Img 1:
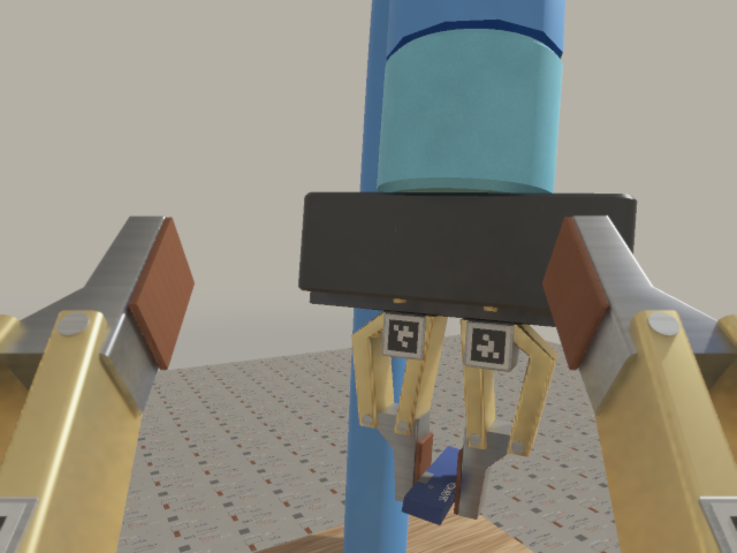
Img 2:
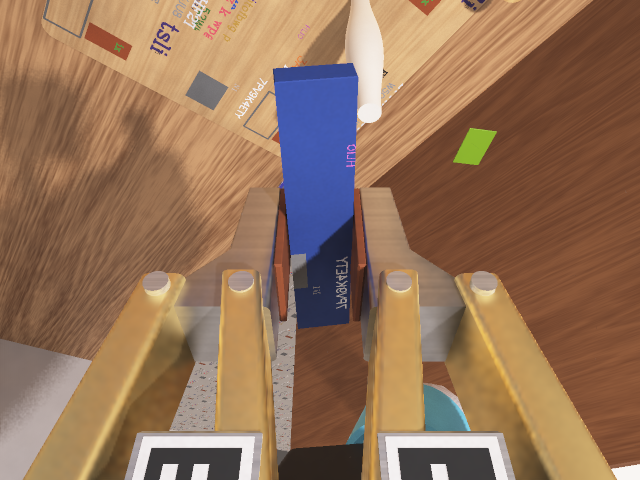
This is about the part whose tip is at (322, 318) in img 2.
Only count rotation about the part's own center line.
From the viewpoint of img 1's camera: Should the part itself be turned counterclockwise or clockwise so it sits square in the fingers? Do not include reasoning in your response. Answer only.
counterclockwise
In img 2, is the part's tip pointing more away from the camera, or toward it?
away
